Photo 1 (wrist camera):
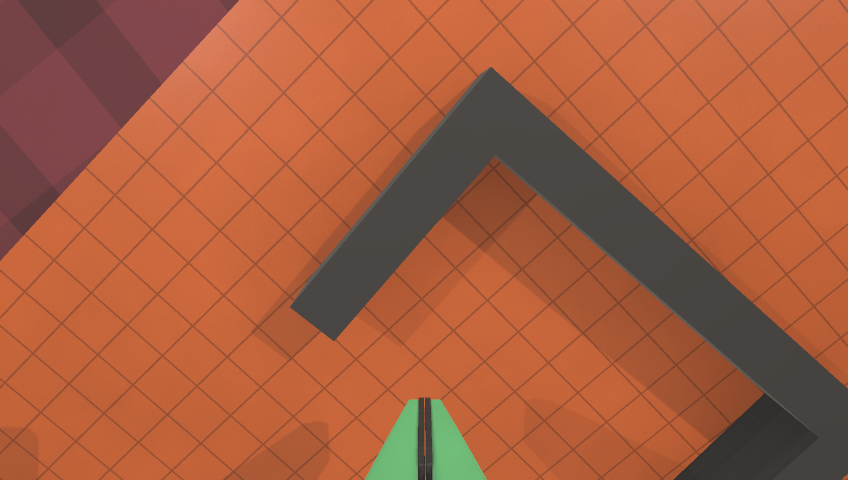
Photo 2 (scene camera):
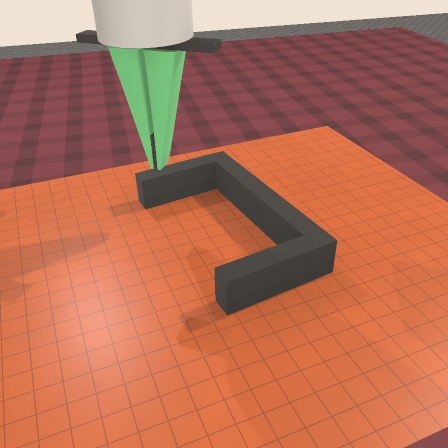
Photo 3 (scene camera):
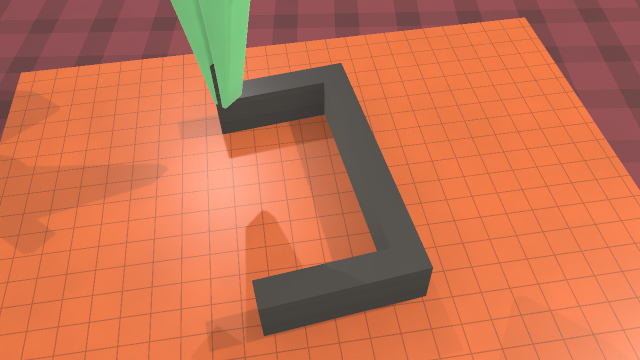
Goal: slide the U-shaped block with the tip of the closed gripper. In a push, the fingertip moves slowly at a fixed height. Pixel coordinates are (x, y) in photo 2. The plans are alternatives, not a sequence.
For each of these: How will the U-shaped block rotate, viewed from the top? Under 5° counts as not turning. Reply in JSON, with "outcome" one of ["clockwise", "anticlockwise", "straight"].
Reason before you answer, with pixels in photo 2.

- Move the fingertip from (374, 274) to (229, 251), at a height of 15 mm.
Center of mass: (241, 212)
Looking along the push, its line passes 54 mm left of the center of mass.
Pushing on the left turns it clockwise.
Answer: {"outcome": "clockwise"}

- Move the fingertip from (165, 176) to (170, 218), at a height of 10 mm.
Center of mass: (241, 212)
Looking along the push, its line passes 58 mm right of the center of mass.
Pushing on the right turns it counterclockwise.
Answer: {"outcome": "anticlockwise"}

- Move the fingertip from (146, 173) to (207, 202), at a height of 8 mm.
Center of mass: (241, 212)
The line of the push goes through the center of mass.
That leaves almost no lever to turn it.
Answer: {"outcome": "straight"}

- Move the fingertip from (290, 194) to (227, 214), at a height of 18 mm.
Center of mass: (241, 212)
The line of the push goes through the center of mass.
That leaves almost no lever to turn it.
Answer: {"outcome": "straight"}

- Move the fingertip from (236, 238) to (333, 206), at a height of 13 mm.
Center of mass: (241, 212)
Looking along the push, its line passes 29 mm right of the center of mass.
Pushing on the right turns it counterclockwise.
Answer: {"outcome": "anticlockwise"}
